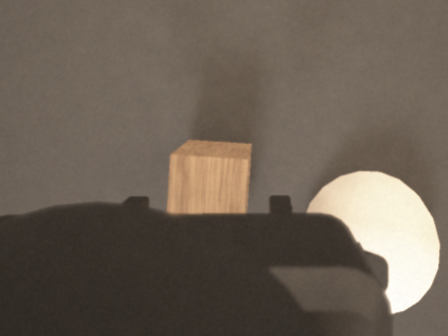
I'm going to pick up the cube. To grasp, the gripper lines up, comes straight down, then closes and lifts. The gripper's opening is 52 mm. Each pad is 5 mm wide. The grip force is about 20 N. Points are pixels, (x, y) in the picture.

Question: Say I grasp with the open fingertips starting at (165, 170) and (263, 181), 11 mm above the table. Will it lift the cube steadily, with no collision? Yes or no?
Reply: Yes
